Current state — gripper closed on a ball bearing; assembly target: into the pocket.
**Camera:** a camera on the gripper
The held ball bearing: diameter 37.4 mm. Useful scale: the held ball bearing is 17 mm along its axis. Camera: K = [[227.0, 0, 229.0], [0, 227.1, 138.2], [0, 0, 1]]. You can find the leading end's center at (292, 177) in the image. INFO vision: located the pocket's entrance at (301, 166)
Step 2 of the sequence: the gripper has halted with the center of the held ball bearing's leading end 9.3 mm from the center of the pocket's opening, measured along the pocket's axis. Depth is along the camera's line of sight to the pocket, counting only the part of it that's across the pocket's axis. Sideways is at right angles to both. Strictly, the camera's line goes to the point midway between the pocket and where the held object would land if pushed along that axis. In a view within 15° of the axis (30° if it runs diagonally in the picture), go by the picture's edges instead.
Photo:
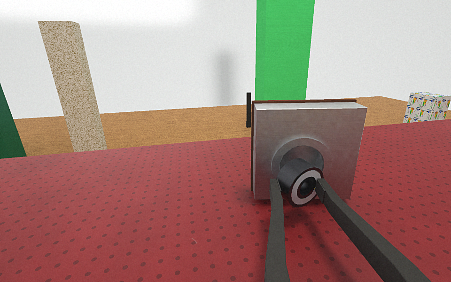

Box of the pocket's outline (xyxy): [280, 146, 323, 184]
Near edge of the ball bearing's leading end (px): (287, 162)
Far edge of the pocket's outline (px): (309, 182)
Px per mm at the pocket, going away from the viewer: 1.0
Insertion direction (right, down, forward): [0.02, -0.35, 0.94]
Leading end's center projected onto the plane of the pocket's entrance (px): (290, 172)
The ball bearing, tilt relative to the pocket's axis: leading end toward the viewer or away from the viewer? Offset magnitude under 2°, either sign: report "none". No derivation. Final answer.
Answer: Toward
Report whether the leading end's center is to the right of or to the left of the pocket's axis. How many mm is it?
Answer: 11 mm left
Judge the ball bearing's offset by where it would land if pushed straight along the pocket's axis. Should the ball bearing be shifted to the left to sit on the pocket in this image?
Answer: No
